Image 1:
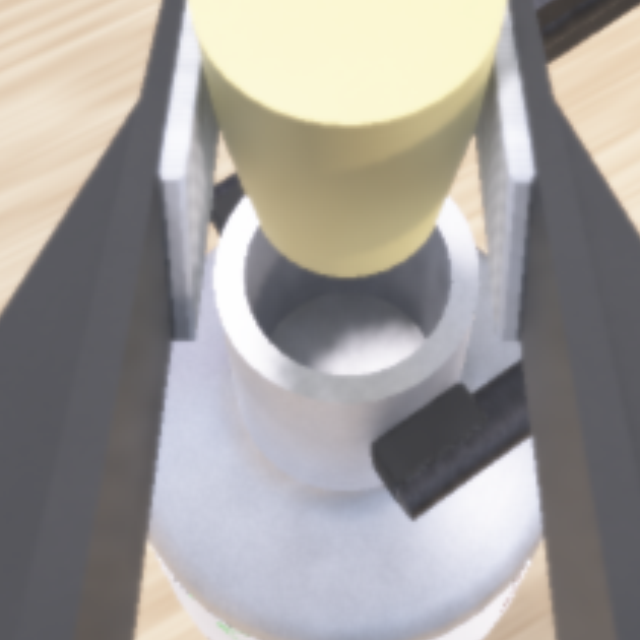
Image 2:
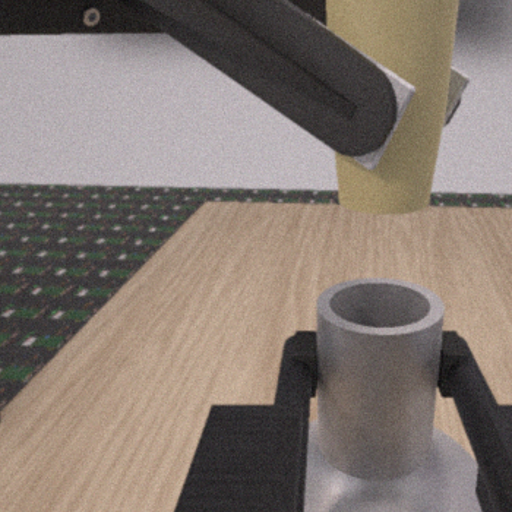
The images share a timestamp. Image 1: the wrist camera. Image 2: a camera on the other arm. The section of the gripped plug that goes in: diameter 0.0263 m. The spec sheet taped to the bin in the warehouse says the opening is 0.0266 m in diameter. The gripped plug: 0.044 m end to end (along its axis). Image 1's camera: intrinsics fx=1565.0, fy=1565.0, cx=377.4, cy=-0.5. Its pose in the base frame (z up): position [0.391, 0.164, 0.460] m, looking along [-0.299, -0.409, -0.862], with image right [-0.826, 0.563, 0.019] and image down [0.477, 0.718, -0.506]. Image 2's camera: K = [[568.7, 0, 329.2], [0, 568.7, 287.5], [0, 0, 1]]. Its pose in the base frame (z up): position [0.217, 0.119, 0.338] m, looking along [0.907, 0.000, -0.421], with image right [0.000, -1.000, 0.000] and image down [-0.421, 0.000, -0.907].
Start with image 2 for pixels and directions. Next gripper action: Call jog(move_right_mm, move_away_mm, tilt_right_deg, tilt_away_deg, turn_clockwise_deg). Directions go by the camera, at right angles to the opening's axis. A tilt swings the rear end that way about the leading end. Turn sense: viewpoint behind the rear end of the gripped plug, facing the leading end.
jog(0.1, 0.0, 0, 0, 0)

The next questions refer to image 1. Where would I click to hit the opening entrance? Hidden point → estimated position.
(347, 272)

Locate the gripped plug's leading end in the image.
(347, 184)

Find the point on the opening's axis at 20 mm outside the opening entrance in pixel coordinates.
(347, 210)

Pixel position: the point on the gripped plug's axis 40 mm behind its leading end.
(347, 4)

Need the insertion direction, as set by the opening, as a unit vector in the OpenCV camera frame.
[-0.02, 0.51, 0.86]

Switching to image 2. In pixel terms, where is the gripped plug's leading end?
(383, 201)

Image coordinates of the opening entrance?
(379, 303)

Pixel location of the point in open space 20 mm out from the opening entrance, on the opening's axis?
(382, 231)

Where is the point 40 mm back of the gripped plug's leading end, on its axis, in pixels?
(391, 19)

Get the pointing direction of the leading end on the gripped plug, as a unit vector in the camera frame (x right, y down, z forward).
[0.00, 0.91, 0.42]

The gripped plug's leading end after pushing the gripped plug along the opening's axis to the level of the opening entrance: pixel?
(379, 303)

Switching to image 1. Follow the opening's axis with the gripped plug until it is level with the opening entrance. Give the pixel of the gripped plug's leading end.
(347, 272)
